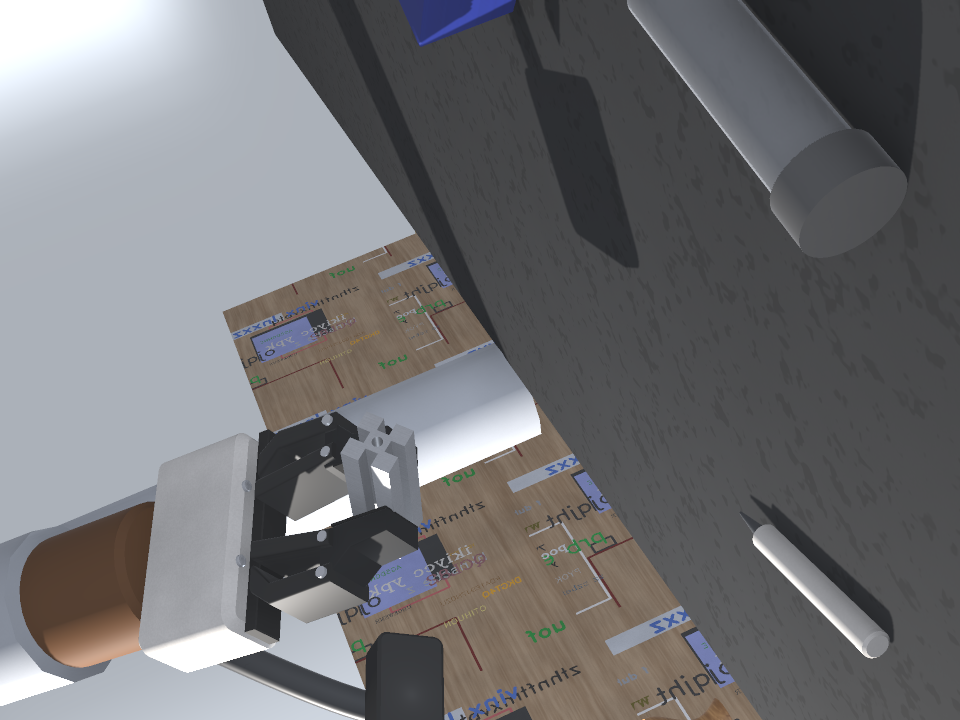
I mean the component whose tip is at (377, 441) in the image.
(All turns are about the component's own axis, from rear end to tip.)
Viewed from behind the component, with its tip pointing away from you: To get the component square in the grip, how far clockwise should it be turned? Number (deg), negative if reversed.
28
